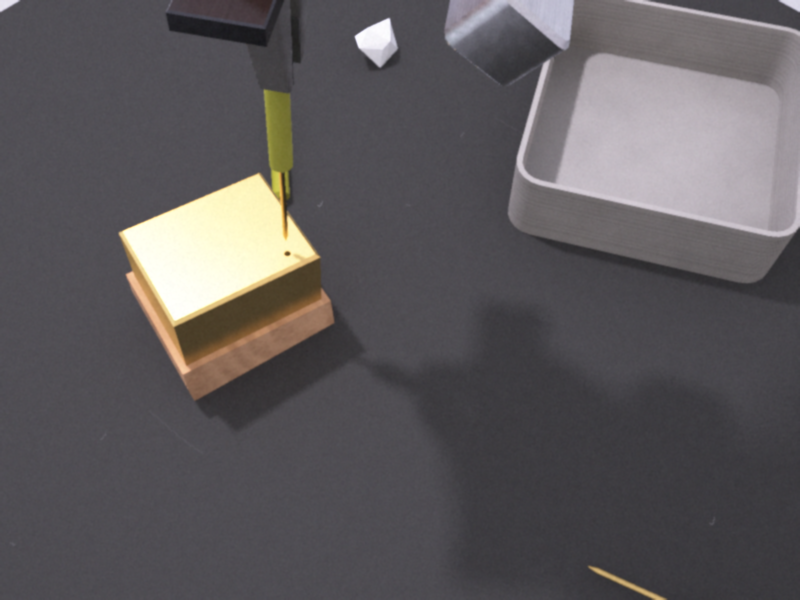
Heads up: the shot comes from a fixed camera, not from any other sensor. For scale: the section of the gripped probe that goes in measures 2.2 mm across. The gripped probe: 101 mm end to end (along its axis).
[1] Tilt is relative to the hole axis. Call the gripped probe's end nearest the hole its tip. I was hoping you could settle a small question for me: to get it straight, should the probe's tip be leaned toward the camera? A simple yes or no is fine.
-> No
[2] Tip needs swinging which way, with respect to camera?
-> Away from the camera.
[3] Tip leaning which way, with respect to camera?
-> Toward the camera.
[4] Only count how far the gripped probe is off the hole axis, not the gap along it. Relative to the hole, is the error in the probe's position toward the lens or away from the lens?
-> Away from the lens
